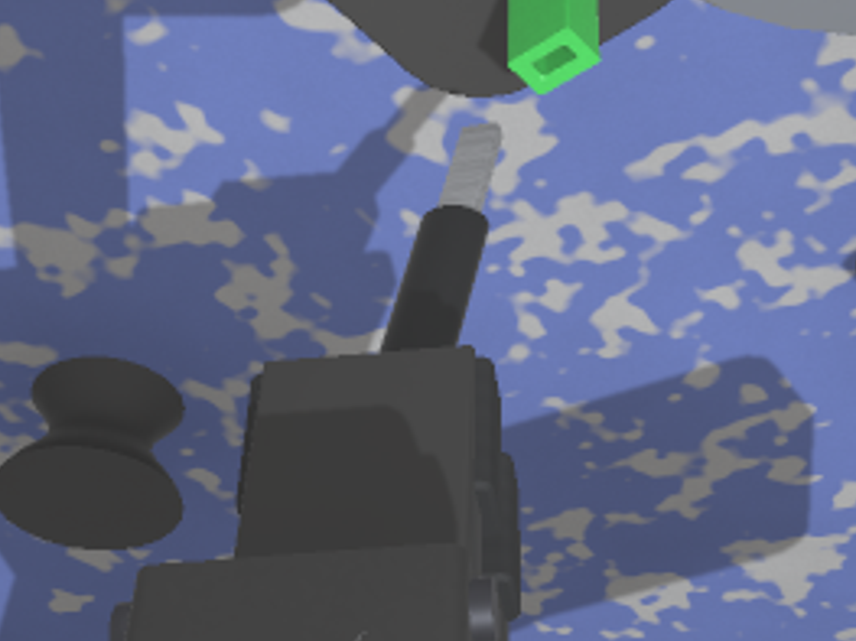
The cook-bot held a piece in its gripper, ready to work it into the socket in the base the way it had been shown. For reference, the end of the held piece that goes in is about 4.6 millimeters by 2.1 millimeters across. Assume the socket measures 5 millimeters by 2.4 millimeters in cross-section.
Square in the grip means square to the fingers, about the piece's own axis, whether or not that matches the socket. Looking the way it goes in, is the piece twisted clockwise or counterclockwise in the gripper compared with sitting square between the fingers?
It's twisted counterclockwise in the gripper.

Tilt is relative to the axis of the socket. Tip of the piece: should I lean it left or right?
Left.

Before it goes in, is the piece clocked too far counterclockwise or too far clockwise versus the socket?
clockwise

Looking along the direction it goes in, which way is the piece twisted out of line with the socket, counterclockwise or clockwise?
It's twisted 18.6° clockwise out of line.

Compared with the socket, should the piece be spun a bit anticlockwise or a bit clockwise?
anticlockwise

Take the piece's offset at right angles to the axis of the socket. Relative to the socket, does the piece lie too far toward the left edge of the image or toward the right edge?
It lies too far toward the left edge.

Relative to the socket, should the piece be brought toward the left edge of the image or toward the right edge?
It should be brought toward the right edge.

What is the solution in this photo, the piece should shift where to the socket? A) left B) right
B

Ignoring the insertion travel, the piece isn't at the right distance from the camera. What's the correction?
Bring it closer to the camera.

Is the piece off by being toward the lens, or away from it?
Away from the lens, 4.7 mm.

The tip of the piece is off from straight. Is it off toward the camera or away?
away

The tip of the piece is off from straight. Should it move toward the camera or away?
toward
